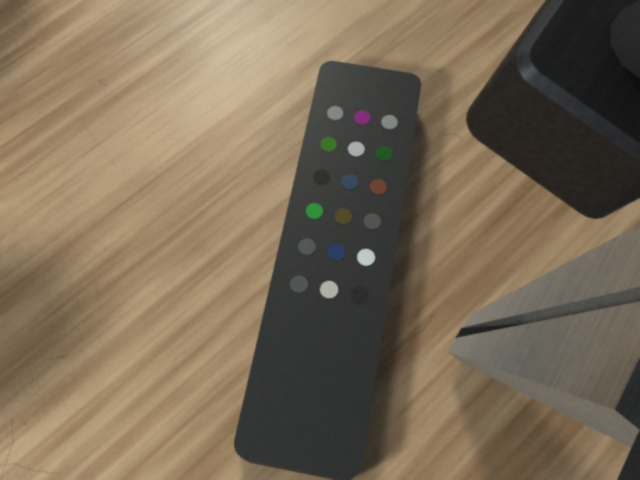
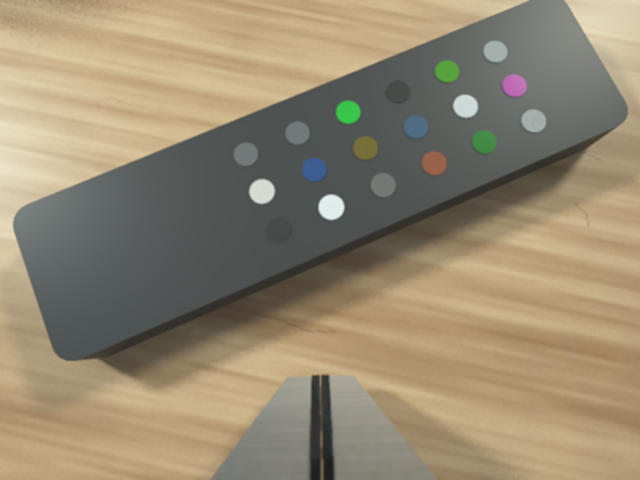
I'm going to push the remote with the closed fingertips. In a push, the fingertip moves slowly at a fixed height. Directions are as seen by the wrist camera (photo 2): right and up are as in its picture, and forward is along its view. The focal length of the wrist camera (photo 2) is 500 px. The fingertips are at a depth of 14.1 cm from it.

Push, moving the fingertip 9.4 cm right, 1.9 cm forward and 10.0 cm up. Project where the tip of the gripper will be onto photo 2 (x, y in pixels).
(615, 54)

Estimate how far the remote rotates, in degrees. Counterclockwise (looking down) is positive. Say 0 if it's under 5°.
11
